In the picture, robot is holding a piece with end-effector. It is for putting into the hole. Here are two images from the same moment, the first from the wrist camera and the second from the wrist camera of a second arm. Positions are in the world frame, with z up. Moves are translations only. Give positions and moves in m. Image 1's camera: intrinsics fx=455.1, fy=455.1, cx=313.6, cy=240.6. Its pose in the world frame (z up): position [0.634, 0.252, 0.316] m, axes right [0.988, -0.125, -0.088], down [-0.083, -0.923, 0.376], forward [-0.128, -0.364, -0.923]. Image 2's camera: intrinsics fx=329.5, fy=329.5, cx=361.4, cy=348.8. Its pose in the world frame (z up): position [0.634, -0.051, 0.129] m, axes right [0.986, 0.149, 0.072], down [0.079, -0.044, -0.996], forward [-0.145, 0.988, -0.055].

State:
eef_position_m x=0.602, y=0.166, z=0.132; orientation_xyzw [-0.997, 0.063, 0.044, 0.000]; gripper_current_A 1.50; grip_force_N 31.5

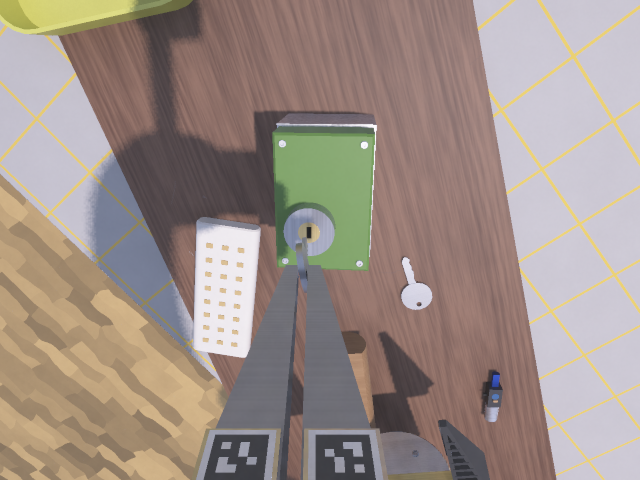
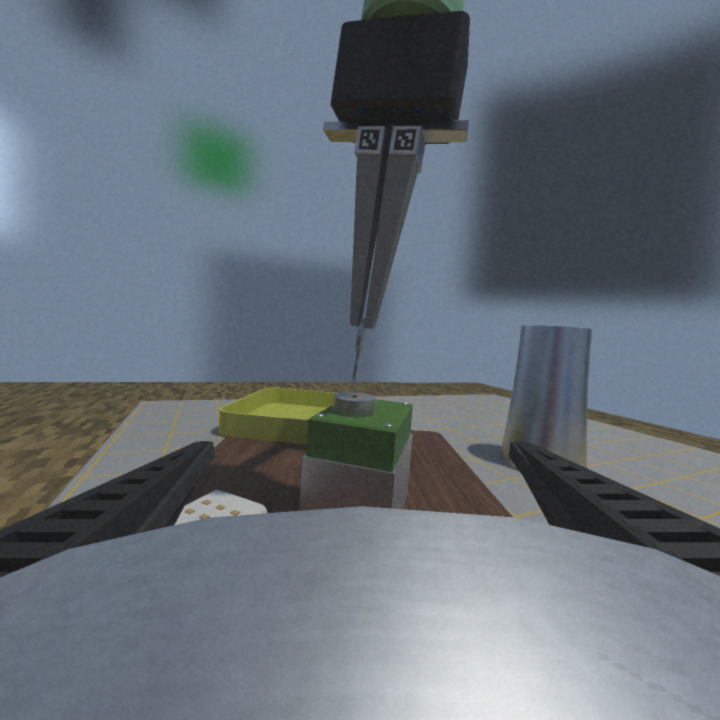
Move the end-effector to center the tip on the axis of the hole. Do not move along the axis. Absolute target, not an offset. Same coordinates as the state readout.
x=0.603, y=0.167, z=0.132

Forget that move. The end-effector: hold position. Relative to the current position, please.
x=0.000, y=0.000, z=0.000
